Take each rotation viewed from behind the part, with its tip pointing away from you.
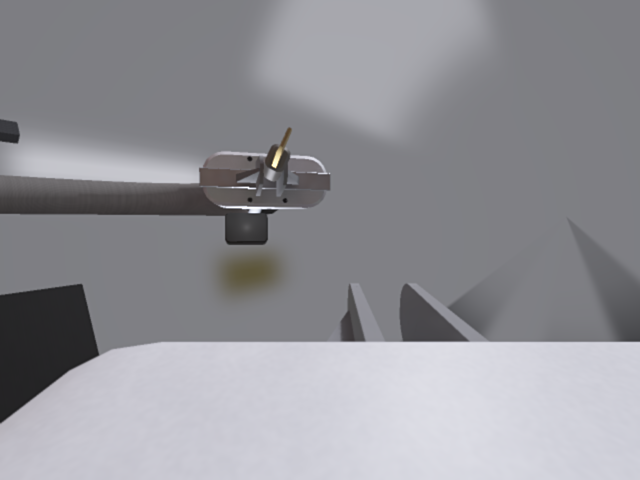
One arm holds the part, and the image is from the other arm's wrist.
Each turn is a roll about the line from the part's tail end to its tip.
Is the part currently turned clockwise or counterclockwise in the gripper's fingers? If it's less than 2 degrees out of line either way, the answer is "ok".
Counterclockwise
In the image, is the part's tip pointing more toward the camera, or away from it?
Toward
